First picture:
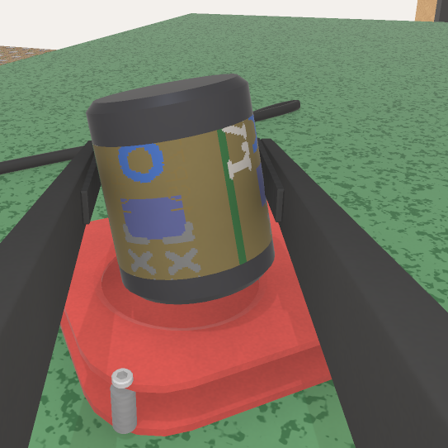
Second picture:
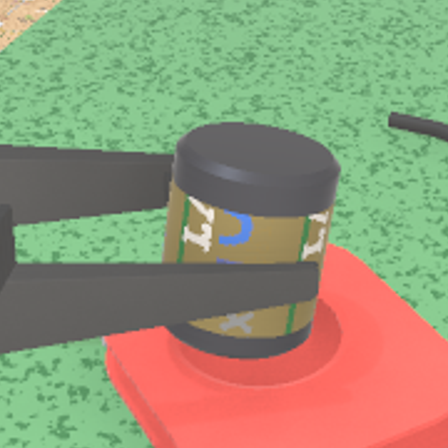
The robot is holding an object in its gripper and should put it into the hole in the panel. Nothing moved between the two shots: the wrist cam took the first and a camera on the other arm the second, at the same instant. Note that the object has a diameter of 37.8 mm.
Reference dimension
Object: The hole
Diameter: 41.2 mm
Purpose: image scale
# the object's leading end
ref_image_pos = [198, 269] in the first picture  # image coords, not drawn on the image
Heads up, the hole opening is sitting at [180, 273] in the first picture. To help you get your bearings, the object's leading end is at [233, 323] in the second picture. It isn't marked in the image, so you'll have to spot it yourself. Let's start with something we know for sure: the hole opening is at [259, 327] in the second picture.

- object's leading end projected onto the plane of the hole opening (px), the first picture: [198, 288]
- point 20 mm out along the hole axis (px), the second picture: [259, 262]
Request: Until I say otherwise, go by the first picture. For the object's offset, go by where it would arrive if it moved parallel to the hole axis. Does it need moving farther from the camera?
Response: Yes.
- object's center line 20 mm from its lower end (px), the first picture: [184, 192]
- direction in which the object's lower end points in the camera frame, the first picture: [0.18, 0.97, 0.19]
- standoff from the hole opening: 5.4 mm
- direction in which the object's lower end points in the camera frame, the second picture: [-0.15, 0.91, 0.38]
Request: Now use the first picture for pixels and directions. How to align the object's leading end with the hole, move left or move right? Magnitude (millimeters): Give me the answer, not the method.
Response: 4.8 mm left
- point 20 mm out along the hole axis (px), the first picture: [179, 204]
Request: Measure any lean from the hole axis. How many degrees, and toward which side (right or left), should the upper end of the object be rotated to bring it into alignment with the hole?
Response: 10° to the right
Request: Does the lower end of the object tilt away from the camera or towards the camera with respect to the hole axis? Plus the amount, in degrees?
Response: 9 degrees towards
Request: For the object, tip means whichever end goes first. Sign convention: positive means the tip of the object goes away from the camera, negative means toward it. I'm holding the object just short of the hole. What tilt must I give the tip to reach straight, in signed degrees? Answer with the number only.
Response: 9
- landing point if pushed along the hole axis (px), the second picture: [233, 341]
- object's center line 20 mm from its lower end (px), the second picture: [244, 248]
